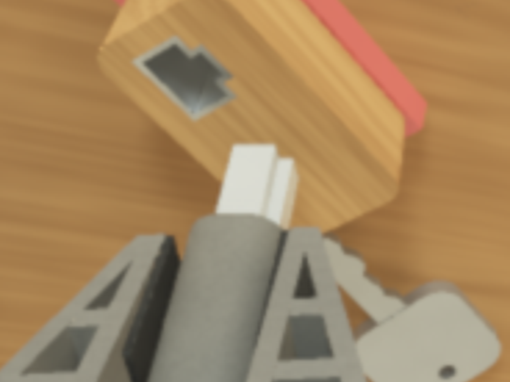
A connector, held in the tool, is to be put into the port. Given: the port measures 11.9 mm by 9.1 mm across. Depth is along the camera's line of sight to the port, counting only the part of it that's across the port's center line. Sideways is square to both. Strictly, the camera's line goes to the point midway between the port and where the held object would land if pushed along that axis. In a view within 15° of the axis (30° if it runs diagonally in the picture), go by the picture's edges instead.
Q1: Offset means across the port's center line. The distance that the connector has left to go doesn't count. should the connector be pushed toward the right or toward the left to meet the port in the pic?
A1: toward the left
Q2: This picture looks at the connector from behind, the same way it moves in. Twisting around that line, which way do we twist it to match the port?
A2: Counterclockwise.
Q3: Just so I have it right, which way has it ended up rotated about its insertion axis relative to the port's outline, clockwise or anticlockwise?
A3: Clockwise
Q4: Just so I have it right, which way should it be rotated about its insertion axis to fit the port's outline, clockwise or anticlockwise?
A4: Anticlockwise
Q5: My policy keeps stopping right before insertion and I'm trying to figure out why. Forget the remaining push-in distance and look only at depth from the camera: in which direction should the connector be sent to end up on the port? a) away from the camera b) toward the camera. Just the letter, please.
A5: b
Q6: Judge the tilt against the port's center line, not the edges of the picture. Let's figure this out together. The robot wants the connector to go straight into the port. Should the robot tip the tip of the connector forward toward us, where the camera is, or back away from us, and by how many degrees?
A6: Back away from us, 9 degrees.
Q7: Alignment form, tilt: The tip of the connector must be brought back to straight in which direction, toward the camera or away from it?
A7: The tip must be brought back 9° away from the camera.
